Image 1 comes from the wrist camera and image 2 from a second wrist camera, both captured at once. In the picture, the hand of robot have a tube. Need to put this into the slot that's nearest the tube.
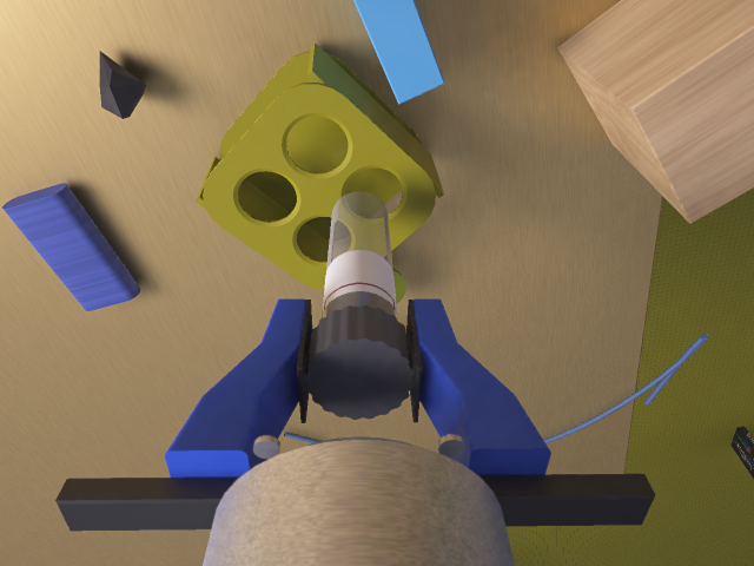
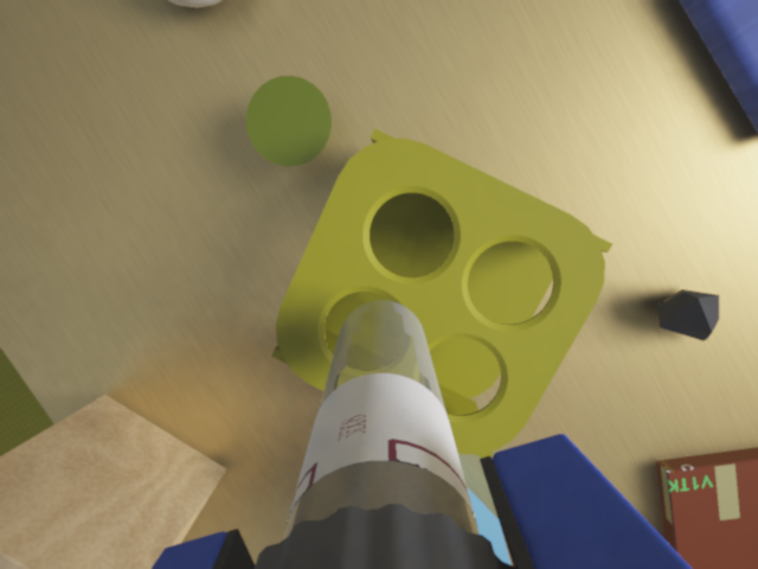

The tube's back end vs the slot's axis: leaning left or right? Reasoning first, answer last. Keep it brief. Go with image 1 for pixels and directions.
Tip at (359, 216)
50 mm back along its center line: (359, 282)
If it were straight, that would be at (365, 292)
The difference has a component of 4.7 px left
At about 2.94 px/mm, that's 4.7 / 2.94 = 1.6 mm
Its back end leans asin(1.6 / 50) = 2° that way, so its tip points right
So: Left
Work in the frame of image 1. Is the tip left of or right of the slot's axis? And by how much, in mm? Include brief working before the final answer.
Tip at (359, 216), slot at (374, 195)
Gap along the axis ≈ 17.1 mm
Pushed straight in, it lands at (358, 195)
Its miss has a component of 15.8 px left
Scale that way ≈ 2.27 px/mm
Offset = 15.8 / 2.27 = 7.0 mm
So: Left, 7.0 mm
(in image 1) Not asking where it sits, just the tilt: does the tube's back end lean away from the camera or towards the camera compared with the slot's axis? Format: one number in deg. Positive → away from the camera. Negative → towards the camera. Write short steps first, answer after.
If it were straight, the tube would be seen about 31° from end-on
It's seen about 26° from end-on
Its back end leans 31 - 26 = 5° towards the camera, so its tip points away from the camera
So: -5
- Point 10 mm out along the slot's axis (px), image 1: (375, 206)
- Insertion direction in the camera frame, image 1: [-0.06, -0.60, 0.80]
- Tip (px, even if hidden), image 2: (381, 340)
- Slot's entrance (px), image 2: (364, 332)
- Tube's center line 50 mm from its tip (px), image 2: (381, 442)
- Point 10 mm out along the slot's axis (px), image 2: (360, 341)
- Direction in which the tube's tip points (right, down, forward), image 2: [0.01, -0.22, 0.98]
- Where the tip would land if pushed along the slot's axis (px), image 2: (385, 325)
